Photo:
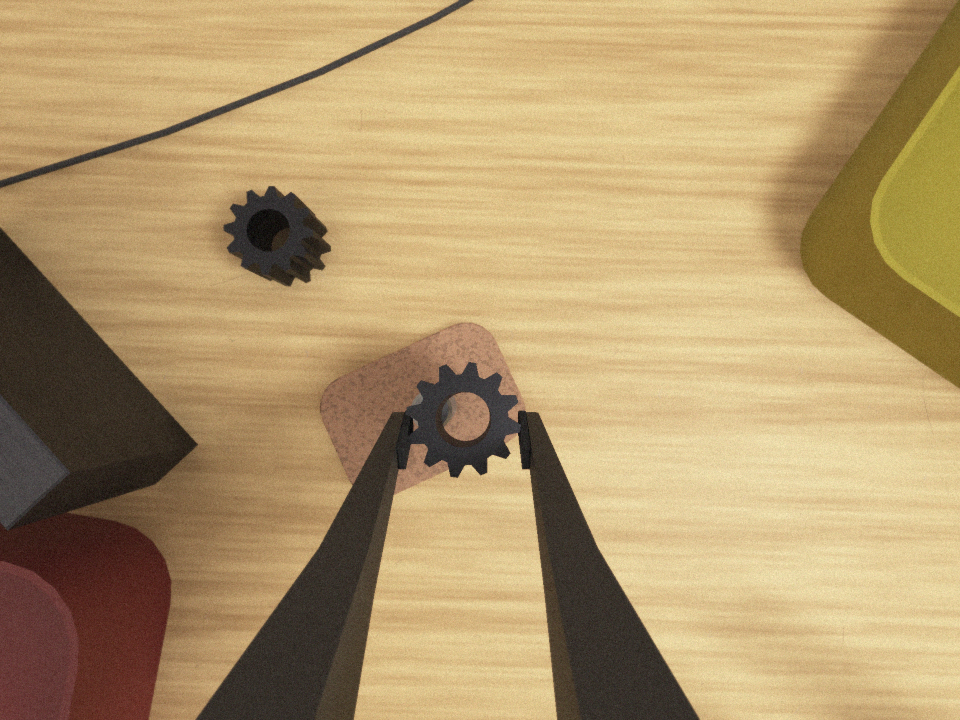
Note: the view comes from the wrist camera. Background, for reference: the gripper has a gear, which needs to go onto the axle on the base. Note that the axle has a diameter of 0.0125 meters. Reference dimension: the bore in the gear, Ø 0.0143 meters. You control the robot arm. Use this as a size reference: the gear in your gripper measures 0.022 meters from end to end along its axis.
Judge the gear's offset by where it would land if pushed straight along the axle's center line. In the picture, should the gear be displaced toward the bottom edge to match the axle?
No
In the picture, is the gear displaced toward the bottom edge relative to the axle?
Yes
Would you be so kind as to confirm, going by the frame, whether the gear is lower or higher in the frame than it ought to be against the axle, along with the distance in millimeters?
Lower, 2 mm
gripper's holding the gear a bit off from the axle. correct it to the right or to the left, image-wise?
to the left
